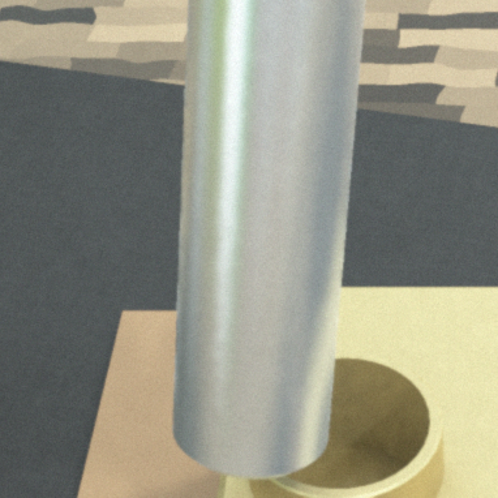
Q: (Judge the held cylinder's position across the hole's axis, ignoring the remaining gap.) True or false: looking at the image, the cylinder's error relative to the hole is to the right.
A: False

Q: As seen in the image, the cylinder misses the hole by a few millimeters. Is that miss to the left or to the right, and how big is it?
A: To the left, 17.1 mm

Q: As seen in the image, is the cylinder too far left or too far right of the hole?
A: Too far left

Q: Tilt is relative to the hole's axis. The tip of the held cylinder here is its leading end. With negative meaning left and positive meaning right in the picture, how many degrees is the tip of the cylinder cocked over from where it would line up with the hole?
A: -10°

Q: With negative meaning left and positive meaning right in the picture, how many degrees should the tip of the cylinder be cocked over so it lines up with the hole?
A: 10°

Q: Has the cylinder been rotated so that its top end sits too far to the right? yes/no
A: yes

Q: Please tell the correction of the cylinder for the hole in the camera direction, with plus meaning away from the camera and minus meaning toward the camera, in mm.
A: +8.7 mm

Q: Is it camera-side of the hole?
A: Yes.

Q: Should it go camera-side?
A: No.

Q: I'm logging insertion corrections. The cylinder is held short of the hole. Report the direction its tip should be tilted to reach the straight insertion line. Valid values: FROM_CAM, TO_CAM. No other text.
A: FROM_CAM
